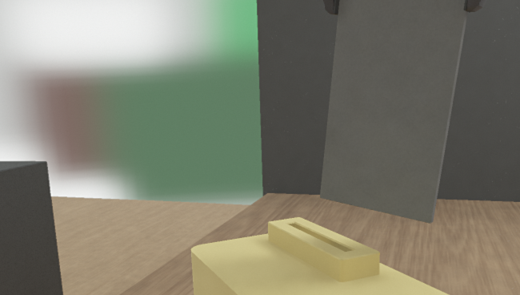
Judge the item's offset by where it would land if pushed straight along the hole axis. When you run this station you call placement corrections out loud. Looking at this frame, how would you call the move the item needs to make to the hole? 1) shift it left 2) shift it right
1

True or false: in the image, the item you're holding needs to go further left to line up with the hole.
True

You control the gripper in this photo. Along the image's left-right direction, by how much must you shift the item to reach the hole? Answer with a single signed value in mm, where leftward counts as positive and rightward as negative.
+21 mm

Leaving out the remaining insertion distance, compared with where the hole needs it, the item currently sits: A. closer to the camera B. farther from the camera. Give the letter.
A

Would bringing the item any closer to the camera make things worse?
Yes

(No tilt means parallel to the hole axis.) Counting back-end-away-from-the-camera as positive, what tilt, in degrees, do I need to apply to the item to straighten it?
2 degrees

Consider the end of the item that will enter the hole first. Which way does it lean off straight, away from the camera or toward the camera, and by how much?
Away from the camera, 2°

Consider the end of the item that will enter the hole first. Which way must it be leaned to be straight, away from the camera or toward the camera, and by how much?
Toward the camera, 2°

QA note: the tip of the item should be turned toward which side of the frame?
Right
